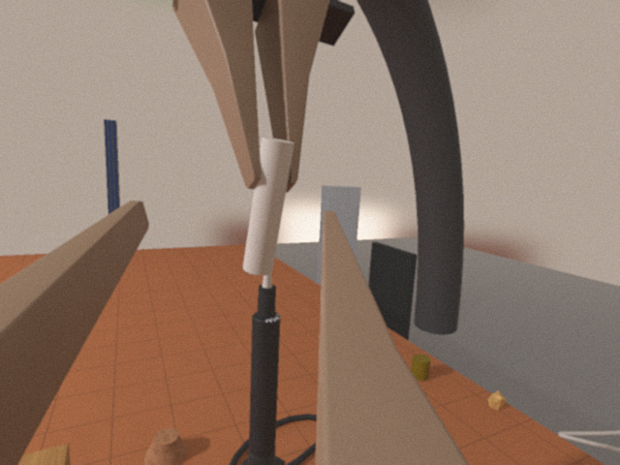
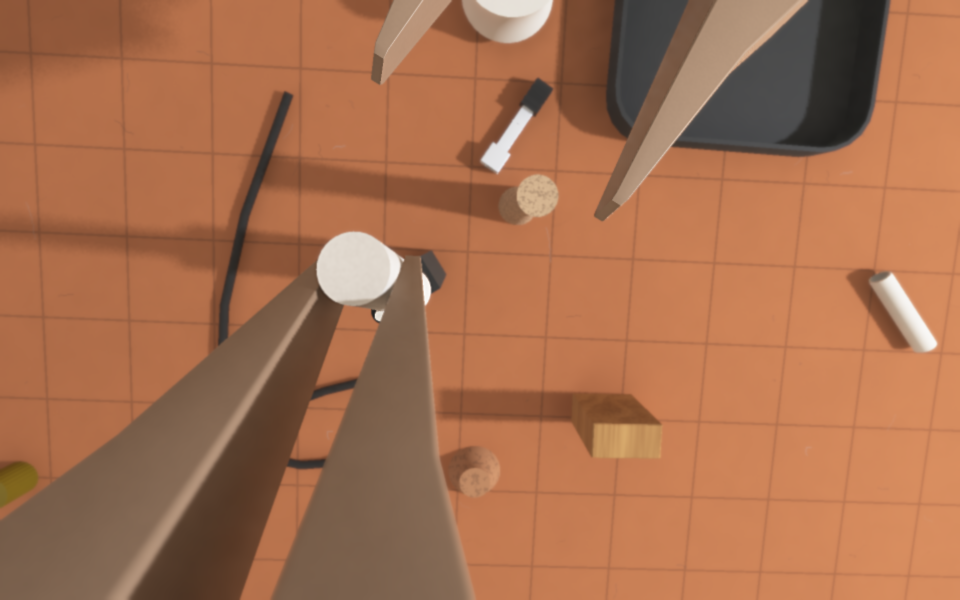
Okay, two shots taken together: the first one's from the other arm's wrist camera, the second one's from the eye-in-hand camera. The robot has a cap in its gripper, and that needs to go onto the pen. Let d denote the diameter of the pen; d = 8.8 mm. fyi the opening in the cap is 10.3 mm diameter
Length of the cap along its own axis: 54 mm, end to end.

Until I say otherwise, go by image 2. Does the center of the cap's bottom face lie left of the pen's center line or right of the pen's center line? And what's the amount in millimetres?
7.7 mm right
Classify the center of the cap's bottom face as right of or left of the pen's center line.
Right
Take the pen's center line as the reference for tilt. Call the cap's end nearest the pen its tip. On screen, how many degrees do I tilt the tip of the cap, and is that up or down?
10°, up
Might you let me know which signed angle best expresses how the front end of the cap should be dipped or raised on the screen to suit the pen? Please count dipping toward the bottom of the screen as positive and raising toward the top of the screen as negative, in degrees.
-10°
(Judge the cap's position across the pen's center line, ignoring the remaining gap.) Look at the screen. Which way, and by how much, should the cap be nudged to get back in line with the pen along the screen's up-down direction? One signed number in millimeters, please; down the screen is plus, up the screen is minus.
+6.9 mm
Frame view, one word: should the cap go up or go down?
down
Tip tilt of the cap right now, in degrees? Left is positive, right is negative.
-3°
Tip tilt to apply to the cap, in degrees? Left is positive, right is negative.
+3°
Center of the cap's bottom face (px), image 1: (257, 269)
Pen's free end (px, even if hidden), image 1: (267, 266)
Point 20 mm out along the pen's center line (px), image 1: (269, 223)
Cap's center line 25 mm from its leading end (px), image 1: (266, 213)
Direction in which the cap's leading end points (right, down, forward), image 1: [-0.18, 0.94, 0.29]
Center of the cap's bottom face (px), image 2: (407, 290)
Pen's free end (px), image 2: (379, 316)
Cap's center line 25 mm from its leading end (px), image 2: (388, 283)
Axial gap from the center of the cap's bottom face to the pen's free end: 1.2 mm
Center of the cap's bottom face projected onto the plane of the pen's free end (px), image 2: (407, 290)
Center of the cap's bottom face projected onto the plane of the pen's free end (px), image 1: (257, 272)
